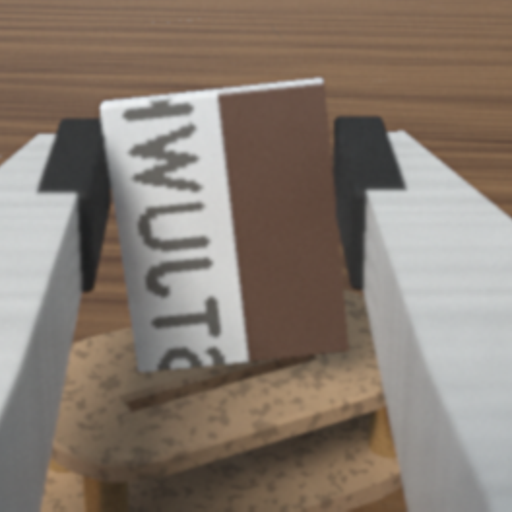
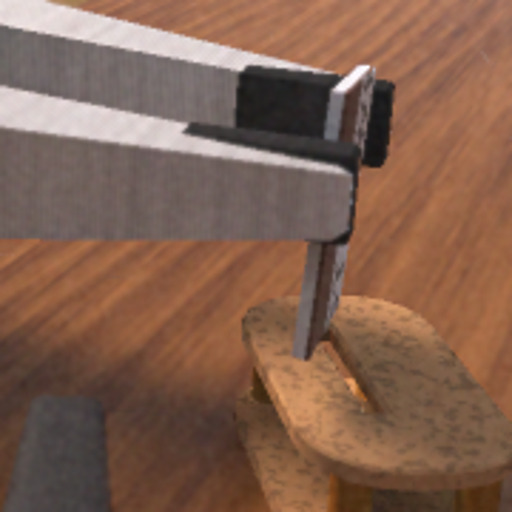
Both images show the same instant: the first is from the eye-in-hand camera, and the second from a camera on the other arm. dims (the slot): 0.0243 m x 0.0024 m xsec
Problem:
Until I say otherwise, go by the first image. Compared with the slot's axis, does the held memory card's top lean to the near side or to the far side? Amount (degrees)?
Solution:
far side, 2 degrees
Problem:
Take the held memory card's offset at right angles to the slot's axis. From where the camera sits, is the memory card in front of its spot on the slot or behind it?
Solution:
in front
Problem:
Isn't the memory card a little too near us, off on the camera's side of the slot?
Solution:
Yes
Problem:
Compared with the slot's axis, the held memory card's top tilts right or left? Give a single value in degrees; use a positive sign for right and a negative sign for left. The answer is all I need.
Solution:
-6
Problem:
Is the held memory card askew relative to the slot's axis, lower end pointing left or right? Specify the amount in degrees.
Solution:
right, 6 degrees
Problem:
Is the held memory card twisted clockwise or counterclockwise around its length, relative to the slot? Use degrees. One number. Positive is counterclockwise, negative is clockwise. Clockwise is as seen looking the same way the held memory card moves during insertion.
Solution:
-25
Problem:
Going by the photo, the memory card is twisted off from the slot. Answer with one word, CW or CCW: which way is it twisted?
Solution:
CW
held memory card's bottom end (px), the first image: (243, 358)
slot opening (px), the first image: (224, 376)
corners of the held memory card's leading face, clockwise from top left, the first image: (140, 363), (347, 342), (349, 352), (138, 373)
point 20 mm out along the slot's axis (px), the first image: (223, 223)
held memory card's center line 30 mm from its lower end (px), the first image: (214, 109)
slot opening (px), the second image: (348, 365)
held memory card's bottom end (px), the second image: (316, 330)
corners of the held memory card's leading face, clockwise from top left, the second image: (323, 302), (339, 305), (308, 362), (291, 358)
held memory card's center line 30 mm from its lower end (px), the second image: (352, 93)
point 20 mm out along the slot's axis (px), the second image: (362, 215)
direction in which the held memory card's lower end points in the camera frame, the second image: [-0.11, 0.97, 0.19]
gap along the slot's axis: 5 mm
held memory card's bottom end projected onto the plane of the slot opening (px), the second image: (313, 367)
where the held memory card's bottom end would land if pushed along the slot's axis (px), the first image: (243, 396)
